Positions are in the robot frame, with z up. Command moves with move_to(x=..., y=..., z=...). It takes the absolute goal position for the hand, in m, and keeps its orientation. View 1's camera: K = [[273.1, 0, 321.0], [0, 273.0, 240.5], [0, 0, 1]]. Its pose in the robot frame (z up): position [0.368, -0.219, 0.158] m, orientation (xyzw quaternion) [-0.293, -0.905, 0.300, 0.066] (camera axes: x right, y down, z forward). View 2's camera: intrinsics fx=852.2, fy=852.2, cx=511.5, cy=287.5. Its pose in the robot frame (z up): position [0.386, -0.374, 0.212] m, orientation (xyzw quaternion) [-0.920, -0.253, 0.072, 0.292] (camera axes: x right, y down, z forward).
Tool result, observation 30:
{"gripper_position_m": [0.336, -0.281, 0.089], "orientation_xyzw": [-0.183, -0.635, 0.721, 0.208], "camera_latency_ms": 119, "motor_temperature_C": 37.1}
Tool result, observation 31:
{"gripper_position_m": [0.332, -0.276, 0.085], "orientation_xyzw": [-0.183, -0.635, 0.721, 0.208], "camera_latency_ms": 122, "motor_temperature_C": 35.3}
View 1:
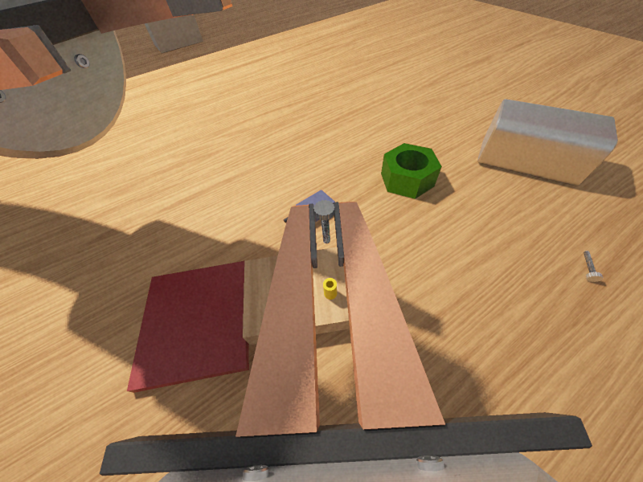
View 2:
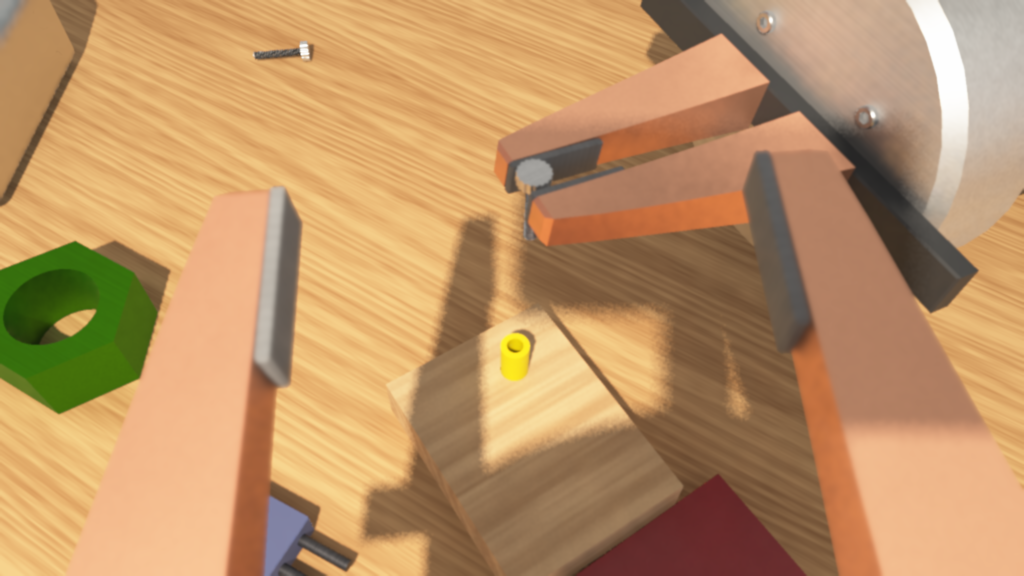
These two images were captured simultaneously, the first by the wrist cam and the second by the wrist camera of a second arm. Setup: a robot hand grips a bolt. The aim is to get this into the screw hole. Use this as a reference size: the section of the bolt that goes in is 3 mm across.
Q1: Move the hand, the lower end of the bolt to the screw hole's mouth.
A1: move_to(x=0.331, y=-0.278, z=0.042)
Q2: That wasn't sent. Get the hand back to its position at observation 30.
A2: move_to(x=0.336, y=-0.281, z=0.089)
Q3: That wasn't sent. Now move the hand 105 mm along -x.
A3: move_to(x=0.227, y=-0.276, z=0.085)
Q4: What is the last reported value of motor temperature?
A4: 35.3 C
